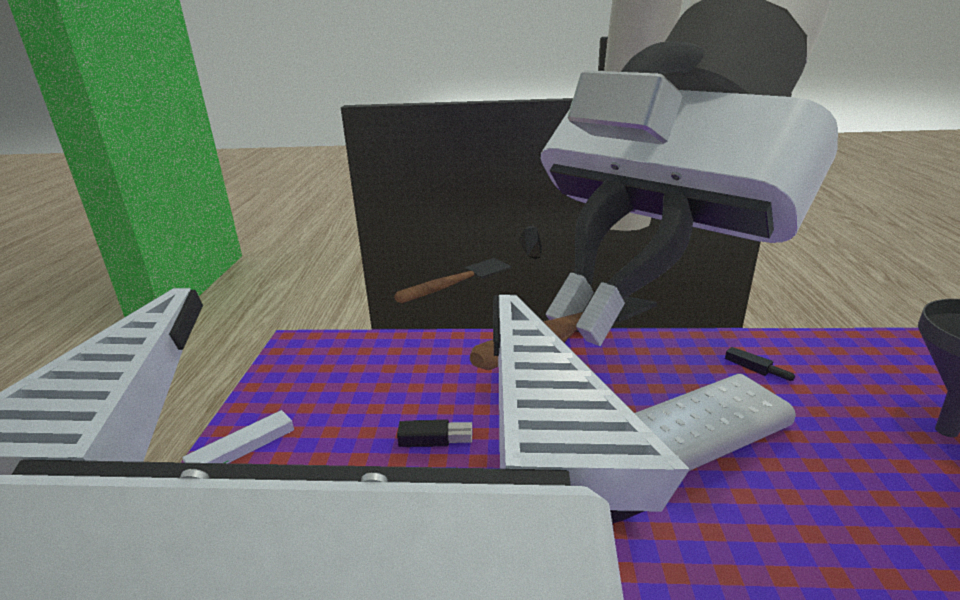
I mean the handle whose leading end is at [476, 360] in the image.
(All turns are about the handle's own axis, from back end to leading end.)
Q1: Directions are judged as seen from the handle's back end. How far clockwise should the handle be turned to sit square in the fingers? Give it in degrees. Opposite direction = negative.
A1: -8
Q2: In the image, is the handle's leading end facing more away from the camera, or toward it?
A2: toward
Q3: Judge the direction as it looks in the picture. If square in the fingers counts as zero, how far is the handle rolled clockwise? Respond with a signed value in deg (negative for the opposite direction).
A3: -8
